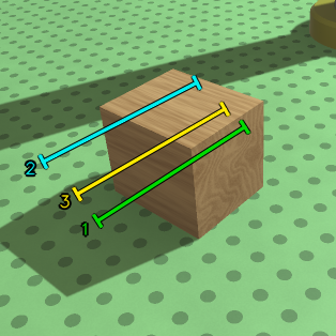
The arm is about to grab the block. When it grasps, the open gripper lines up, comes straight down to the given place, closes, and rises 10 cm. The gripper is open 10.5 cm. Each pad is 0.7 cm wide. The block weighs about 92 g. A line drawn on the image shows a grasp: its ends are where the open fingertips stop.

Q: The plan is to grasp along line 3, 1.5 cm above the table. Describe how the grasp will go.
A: It's held firmly, and lifts cleanly.
